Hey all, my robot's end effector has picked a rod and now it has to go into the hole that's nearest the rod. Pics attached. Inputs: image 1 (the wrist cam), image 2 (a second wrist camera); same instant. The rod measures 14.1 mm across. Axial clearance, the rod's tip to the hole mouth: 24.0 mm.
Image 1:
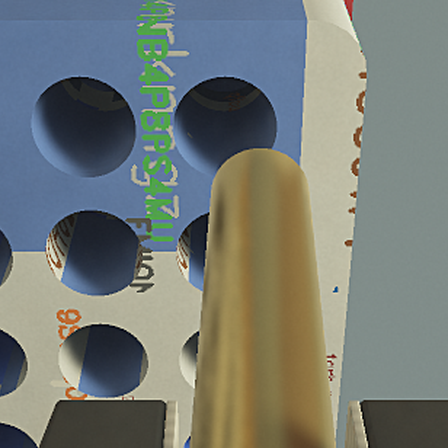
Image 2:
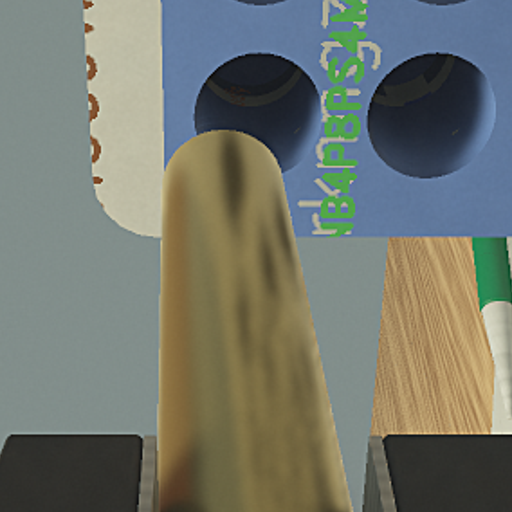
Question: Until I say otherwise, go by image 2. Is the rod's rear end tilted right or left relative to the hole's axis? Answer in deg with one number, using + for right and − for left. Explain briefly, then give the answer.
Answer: Tip at (222, 183)
50 mm back along its center line: (243, 404)
If it were straight, that would be at (226, 404)
The difference has a component of 16.5 px right
At about 12.02 px/mm, that's 16.5 / 12.02 = 1.4 mm
Its rear end leans asin(1.4 / 50) = 2° that way, so its tip points left
So: 2
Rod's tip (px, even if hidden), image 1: (260, 190)
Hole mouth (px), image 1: (224, 128)
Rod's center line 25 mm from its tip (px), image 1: (260, 274)
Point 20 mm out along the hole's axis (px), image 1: (225, 178)
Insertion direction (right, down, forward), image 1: [0.00, -0.59, 0.81]
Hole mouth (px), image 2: (258, 117)
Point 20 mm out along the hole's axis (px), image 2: (263, 170)
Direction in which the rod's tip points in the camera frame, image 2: [-0.03, -0.53, 0.85]
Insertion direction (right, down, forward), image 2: [0.00, -0.53, 0.85]
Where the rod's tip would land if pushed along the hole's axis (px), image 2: (220, 117)
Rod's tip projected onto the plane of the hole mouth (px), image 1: (255, 128)
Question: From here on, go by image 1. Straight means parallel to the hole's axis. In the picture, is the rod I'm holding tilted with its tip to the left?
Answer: No
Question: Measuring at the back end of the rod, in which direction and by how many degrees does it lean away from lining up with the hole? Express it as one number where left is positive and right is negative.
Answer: +2°
